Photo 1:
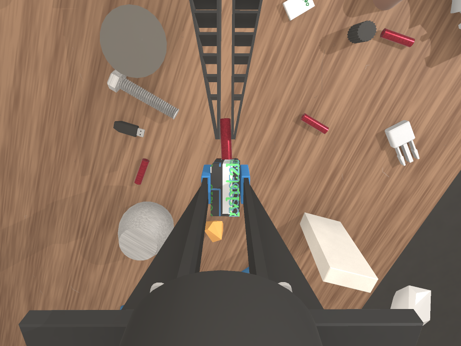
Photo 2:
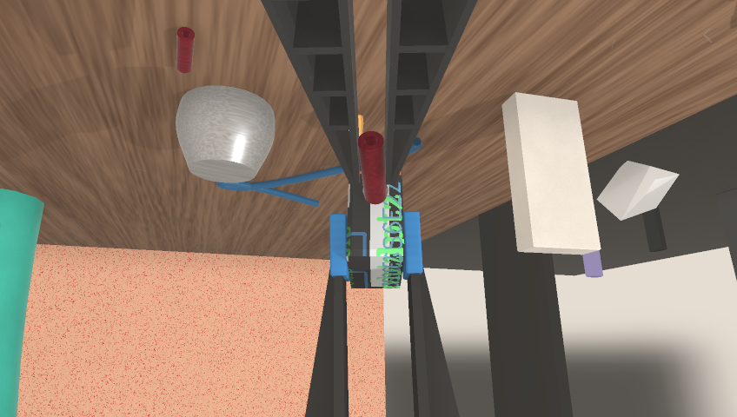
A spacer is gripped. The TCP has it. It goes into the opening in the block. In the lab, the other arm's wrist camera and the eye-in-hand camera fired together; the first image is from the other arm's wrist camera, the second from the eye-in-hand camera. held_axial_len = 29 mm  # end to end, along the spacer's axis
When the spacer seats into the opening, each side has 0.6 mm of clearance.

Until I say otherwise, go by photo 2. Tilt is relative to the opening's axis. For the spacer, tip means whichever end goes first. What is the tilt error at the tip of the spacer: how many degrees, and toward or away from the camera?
4° toward the camera
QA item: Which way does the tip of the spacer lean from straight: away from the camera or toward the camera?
The tip leans 4° toward the camera.
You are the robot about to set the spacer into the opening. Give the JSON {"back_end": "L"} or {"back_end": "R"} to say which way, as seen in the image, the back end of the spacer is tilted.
{"back_end": "L"}
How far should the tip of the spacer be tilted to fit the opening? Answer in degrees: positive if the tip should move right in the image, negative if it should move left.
-3°
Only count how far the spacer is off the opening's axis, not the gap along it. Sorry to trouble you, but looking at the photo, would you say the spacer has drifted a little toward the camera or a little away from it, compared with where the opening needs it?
toward
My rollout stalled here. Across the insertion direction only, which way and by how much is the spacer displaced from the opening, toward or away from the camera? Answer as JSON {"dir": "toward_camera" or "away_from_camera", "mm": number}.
{"dir": "toward_camera", "mm": 2.2}
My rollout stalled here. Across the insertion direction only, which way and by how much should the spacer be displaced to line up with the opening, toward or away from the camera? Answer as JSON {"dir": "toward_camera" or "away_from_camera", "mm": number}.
{"dir": "away_from_camera", "mm": 2.2}
